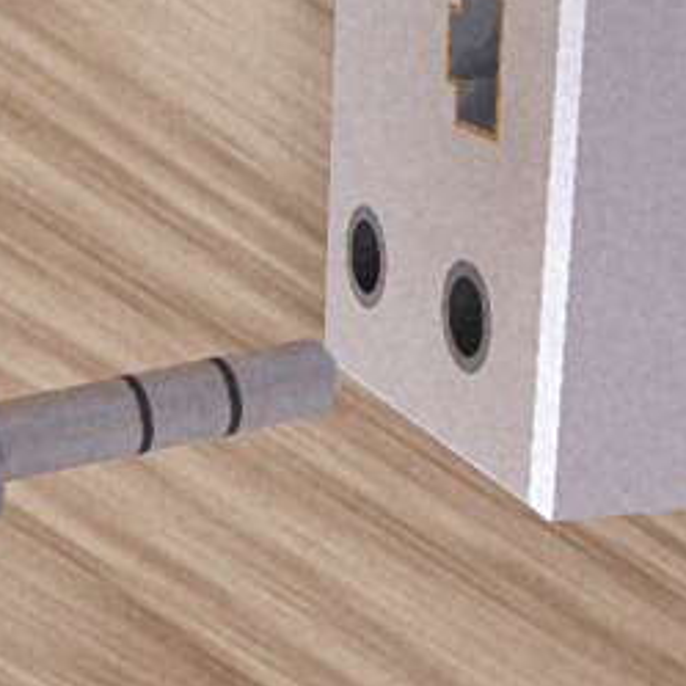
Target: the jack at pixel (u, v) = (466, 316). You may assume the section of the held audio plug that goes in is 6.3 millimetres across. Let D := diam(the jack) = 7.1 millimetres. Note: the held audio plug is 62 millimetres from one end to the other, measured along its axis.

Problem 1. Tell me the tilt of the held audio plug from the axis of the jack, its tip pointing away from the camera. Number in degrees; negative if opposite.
+6

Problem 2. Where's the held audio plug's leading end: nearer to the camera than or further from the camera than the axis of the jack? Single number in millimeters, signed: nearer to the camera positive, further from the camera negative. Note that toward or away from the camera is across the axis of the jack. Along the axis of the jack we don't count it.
+13.3

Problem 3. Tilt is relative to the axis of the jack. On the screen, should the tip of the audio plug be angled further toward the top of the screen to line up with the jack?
No

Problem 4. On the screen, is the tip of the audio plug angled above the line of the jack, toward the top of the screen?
Yes
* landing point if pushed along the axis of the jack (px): (540, 354)
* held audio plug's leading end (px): (326, 374)
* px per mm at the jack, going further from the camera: 5.0
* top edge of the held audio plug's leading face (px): (321, 347)
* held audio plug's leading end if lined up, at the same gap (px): (265, 334)
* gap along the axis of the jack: 17.8 mm
